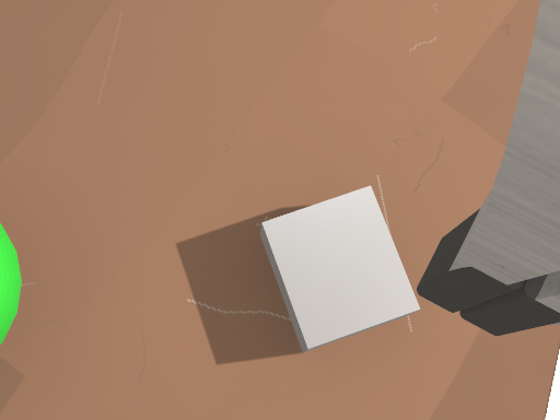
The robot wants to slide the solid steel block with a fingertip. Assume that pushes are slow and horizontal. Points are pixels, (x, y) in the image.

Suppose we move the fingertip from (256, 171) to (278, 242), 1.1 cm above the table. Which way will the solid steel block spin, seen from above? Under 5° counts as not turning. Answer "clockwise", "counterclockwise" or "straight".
counterclockwise

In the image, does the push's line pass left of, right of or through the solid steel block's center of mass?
Left of it

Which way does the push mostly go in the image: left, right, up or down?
down
